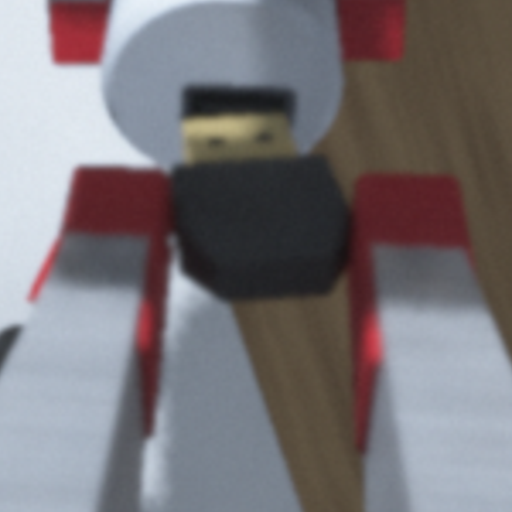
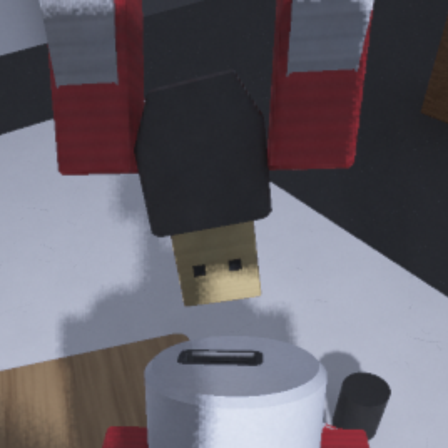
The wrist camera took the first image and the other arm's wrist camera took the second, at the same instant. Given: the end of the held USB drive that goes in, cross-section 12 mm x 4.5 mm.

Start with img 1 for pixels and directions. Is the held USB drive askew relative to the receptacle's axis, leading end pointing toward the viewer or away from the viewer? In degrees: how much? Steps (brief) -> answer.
If it were straight, the held USB drive would be seen about 38° from end-on
It's seen about 28° from end-on
Its tail end leans 38 - 28 = 10° toward the viewer, so its leading end points away from the viewer
=> away, 10°

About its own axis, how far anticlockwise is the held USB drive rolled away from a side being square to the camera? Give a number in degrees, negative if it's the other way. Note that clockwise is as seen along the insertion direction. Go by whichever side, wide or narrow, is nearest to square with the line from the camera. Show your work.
Across its leading end, its midline runs from [182, 137] to [284, 130]
Square to the camera, that would run from [183, 147] to [283, 119]
So it's rolled about 14° clockwise
=> -14

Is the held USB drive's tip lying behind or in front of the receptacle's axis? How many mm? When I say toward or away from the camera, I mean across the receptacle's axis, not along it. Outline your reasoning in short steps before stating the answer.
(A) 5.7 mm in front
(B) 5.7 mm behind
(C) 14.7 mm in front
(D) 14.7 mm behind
Img 1: leading end at [233, 133], receptacle at [237, 108]
Img 2: leading end at [222, 296], receptacle at [220, 357]
Let g be the gap along the axis, d the offset away from img 1's camera, and s the offset to the right in img 1
s ≈ -0.5 mm
In img 1 it looks 3.0 mm out along the axis: 0.6 g + 0.8 d = 3.0
In img 2 it looks 9.7 mm out along the axis: 0.93 g + 0.36 d + 0.01 s = 9.7
Solving: g = 12.7 mm, d = -5.7 mm
=> A

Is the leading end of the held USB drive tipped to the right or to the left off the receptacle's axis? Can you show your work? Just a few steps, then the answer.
Leading end at [233, 133]
20 mm back along its center line: [259, 223]
If it were straight, that would be at [230, 254]
The difference has a component of 27.5 px to the right
At about 9.93 px/mm, that's 27.5 / 9.93 = 2.8 mm
Its tail end leans asin(2.8 / 20) = 8° that way, so its leading end points to the left
=> left
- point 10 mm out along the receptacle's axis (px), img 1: [237, 157]
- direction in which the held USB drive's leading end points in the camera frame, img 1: [-0.02, -0.45, 0.89]
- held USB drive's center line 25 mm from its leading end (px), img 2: [196, 123]
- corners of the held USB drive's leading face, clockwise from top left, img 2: [186, 295], [260, 284], [261, 296], [184, 308]
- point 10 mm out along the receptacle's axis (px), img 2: [220, 302]
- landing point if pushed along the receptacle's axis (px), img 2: [221, 369]
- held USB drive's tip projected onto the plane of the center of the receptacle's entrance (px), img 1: [234, 73]

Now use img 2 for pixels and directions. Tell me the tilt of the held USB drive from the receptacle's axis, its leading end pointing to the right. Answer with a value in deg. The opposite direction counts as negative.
8

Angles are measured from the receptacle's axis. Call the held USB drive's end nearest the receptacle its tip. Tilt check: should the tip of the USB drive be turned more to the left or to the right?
left

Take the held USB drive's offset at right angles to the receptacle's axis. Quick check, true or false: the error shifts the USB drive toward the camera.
True

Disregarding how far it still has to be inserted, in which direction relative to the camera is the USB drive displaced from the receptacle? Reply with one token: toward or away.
toward
